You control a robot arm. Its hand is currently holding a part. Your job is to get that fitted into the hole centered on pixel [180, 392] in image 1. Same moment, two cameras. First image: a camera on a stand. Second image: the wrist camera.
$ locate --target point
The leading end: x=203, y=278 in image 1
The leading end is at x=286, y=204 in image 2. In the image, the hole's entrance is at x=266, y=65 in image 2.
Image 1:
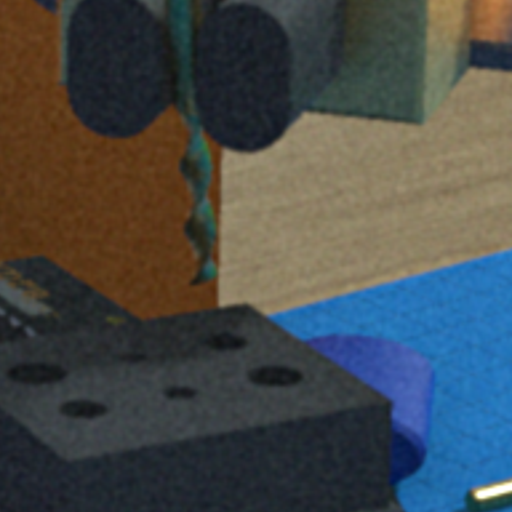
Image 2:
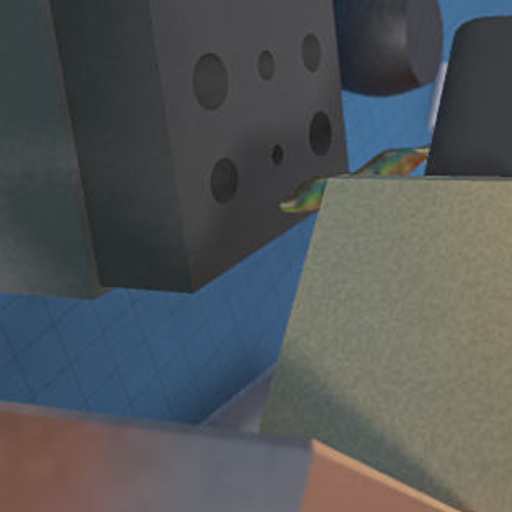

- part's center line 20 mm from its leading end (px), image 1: x=194, y=165
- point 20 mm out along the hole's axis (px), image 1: x=183, y=247
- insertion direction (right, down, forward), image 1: [-0.05, 0.95, 0.30]
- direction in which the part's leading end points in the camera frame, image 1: [0.00, 0.77, 0.64]
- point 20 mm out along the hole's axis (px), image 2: x=388, y=63
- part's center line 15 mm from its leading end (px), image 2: x=385, y=167
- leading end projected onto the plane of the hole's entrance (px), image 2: x=234, y=202
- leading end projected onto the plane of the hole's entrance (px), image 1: x=201, y=335
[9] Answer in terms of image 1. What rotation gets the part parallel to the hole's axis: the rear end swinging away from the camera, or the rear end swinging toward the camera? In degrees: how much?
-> away, 22.5°
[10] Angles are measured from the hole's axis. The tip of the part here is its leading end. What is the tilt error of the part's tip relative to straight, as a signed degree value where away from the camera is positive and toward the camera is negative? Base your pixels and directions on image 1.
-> +22.5°
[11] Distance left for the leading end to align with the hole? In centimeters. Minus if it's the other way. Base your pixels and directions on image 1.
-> +0.27
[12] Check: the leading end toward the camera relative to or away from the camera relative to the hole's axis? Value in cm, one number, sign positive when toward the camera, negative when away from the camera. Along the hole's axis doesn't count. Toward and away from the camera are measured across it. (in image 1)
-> -2.12
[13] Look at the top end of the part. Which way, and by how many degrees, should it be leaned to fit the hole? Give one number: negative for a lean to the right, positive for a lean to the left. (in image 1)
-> -4.2°
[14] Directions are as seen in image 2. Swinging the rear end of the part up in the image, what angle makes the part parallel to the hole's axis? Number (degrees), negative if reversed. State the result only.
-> -20.7
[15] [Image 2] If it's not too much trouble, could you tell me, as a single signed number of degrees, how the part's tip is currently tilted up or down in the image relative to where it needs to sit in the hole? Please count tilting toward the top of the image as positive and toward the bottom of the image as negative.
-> -20.7°
